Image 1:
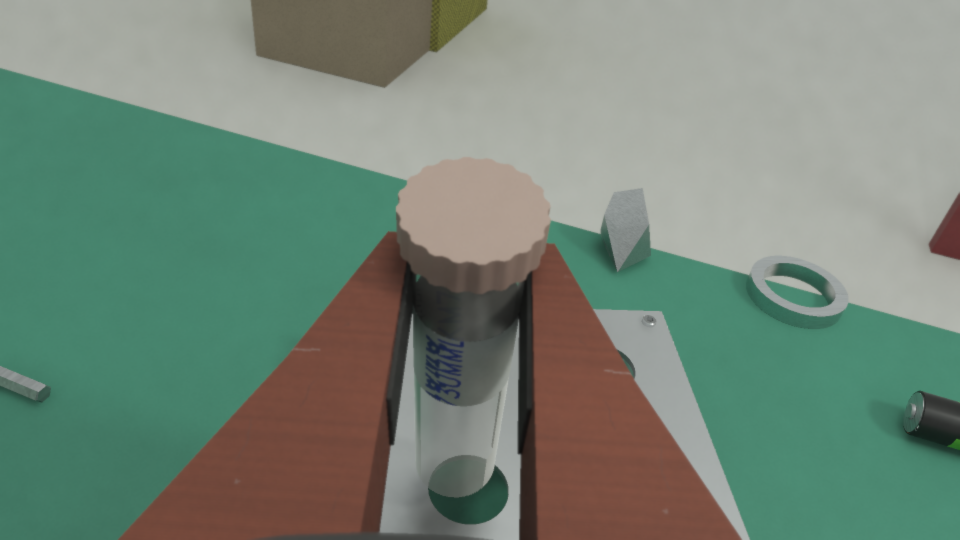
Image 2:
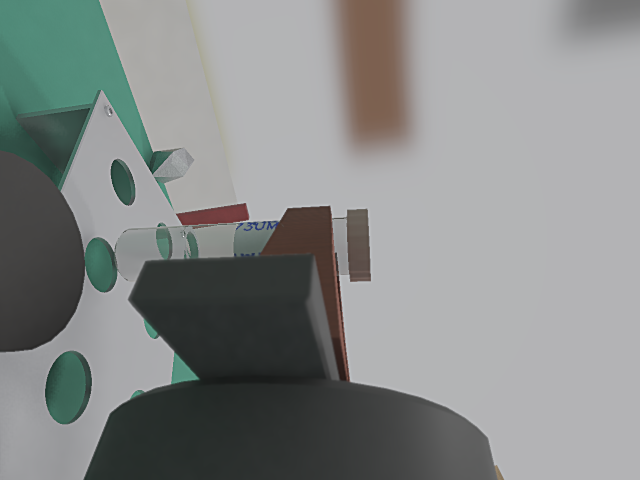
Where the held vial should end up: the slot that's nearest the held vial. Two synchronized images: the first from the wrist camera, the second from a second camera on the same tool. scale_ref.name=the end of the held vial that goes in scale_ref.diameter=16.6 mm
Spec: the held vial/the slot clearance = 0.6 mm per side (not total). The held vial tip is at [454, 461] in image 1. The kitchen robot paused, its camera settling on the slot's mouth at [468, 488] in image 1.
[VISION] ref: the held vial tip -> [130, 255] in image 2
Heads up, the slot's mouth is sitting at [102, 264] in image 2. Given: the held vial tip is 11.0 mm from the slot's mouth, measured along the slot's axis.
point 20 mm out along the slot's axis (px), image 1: [477, 429]
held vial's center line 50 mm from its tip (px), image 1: [465, 314]
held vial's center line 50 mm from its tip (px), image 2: [289, 248]
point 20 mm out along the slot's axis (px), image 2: [164, 254]
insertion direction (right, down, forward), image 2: [-0.99, 0.16, -0.02]
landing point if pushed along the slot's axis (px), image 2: [94, 260]
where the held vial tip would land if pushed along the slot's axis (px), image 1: [451, 492]

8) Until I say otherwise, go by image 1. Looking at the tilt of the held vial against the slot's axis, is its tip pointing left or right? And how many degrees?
right, 1 deg

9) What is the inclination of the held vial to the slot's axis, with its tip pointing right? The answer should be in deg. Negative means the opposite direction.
+1

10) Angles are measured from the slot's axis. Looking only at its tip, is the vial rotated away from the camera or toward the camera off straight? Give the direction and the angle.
Away from the camera, 10°

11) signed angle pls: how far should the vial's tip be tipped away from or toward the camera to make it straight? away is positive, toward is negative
-10°

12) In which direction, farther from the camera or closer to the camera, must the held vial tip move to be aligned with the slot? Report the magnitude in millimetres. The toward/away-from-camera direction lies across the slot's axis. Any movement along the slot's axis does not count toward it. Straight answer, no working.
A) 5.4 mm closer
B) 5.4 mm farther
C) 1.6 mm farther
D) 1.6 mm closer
C

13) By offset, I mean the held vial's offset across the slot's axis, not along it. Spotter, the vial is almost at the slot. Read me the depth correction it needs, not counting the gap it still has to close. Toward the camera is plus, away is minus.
-1.6 mm

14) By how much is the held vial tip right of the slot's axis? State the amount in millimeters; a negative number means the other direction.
-3.7

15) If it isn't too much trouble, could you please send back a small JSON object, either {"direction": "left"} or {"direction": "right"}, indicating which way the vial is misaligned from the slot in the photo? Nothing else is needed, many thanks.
{"direction": "left"}

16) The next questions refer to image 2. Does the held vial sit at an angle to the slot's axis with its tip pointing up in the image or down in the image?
up
